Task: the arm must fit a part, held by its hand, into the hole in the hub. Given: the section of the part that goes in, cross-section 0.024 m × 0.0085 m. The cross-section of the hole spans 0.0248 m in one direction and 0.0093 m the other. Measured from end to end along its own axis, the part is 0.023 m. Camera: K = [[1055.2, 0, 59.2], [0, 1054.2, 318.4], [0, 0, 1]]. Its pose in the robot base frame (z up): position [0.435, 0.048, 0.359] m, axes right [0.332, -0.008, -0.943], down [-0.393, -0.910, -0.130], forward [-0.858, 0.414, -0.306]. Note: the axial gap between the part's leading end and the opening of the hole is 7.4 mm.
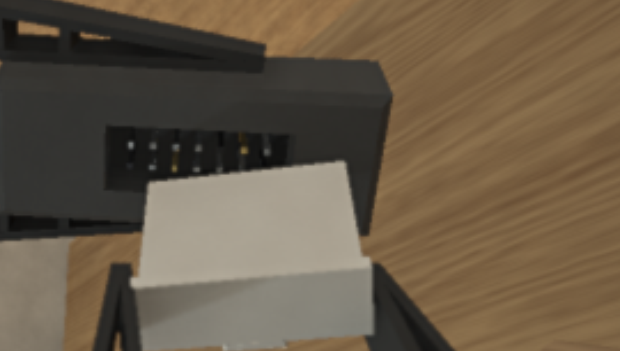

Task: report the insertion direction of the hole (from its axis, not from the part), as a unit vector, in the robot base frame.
[-0.49, 0.81, -0.31]

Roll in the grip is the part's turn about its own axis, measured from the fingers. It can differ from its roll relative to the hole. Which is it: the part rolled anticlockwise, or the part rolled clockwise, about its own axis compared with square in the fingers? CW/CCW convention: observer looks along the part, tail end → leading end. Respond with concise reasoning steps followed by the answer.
Across its leading end, its midline runs from (153, 209) to (345, 189)
Square in the fingers, that would run from (153, 193) to (344, 206)
So it's rolled about 11° anticlockwise
Answer: anticlockwise

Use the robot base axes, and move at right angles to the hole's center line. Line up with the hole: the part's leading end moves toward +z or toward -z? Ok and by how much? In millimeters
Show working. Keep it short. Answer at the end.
Move to the right ≈ -6.4 mm, along [0.47, -0.06, -0.88]
Move away from the viewer ≈ -2.2 mm, along [-0.74, -0.58, -0.35]
z: -6.4 × -0.88 + -2.2 × -0.35 = 6.4 mm
Answer: 6.4 mm +z

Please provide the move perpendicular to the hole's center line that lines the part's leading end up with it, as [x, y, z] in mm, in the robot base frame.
[-1.3, 1.7, 6.4]

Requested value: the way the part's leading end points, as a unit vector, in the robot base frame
[-0.39, 0.88, -0.28]

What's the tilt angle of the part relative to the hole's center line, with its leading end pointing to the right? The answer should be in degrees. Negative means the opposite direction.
+1

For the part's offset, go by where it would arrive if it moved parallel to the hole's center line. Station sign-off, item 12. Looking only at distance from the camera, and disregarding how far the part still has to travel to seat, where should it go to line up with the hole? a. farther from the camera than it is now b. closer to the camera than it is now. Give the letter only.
b

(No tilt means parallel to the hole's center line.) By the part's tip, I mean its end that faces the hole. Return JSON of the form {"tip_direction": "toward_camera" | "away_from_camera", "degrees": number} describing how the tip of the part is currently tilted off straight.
{"tip_direction": "toward_camera", "degrees": 7}

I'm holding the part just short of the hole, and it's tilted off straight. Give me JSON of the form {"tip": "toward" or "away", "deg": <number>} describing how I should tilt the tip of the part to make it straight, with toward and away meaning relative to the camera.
{"tip": "away", "deg": 7}

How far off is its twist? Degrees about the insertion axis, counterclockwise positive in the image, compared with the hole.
+11

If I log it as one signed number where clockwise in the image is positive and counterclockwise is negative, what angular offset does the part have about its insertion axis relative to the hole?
-11°
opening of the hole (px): (197, 163)
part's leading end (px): (247, 200)
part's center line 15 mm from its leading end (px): (250, 267)
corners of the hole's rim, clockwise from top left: (105, 125), (296, 134), (288, 200), (103, 190)
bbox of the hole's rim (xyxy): [103, 125, 296, 200]
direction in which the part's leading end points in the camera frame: [0.12, -0.61, 0.78]
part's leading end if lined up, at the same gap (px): (196, 185)
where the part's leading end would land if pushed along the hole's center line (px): (246, 177)
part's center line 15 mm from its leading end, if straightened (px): (251, 253)
